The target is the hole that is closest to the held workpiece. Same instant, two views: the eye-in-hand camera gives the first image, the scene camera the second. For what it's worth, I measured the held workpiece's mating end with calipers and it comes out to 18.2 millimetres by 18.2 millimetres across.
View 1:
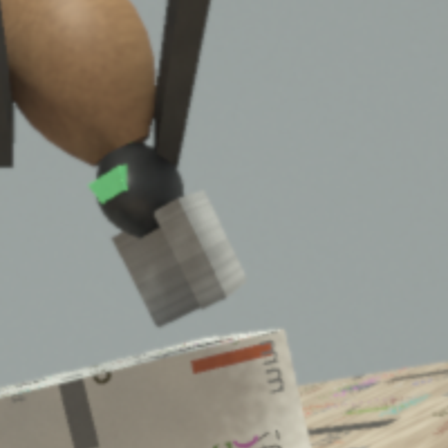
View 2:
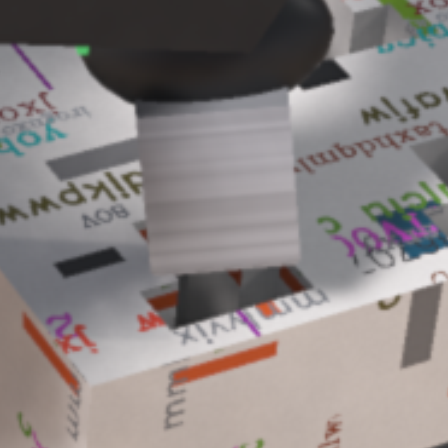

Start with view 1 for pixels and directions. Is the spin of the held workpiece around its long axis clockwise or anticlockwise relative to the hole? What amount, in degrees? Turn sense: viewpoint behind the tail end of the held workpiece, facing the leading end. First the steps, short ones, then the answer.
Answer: Across its leading end, its midline runs from (164, 324) to (236, 289)
Matched to the hole, that would run from (162, 326) to (236, 288)
So it's rolled about 28° clockwise
So: 28° clockwise
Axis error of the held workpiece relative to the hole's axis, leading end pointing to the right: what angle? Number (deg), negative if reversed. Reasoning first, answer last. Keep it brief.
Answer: Leading end at (199, 307)
50 mm back along its center line: (88, 84)
If it were straight, that would be at (143, 67)
The difference has a component of 57.3 px to the left
At about 5.0 px/mm, that's 57.3 / 5.0 = 11.5 mm
Its tail end leans asin(11.5 / 50) = 13° that way, so its leading end points to the right
So: 13
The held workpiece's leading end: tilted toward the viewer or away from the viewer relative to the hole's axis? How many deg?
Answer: 5° away
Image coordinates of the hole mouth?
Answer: (182, 350)
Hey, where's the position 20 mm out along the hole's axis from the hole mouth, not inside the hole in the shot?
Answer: (160, 256)
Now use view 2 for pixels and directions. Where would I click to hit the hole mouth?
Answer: (202, 261)
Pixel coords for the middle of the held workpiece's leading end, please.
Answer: (223, 237)
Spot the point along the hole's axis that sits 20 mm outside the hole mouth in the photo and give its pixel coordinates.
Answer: (216, 131)
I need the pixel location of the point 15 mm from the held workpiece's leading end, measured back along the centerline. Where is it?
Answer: (214, 126)
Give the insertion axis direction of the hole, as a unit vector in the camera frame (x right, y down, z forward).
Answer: [-0.09, 0.71, 0.70]
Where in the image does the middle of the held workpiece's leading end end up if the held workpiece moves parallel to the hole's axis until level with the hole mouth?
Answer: (218, 287)
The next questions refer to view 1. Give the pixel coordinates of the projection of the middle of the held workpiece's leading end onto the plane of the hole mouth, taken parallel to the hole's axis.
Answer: (207, 344)
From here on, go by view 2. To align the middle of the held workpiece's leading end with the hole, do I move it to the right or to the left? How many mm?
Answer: 2.2 mm left
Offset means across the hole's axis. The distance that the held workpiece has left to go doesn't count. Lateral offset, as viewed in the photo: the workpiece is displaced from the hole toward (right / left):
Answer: Right
